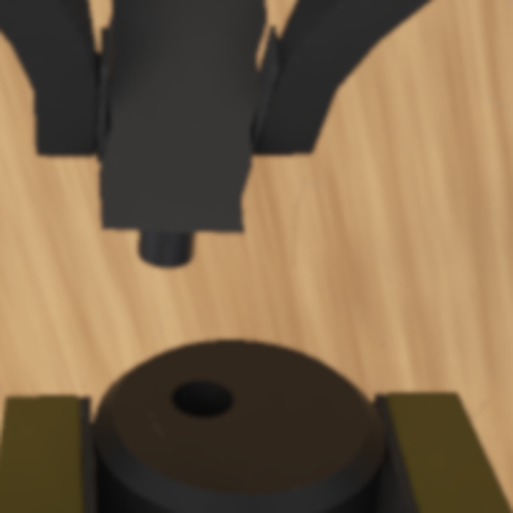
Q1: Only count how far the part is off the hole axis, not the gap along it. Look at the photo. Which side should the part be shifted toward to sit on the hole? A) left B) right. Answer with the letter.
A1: B
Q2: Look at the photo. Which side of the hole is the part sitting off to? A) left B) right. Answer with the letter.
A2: A
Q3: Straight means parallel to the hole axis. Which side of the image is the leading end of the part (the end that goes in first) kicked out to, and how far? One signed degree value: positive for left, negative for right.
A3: 2°
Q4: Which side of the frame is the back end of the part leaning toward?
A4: Right
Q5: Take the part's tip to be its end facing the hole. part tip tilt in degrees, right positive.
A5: -2
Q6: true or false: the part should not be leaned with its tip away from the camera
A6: false
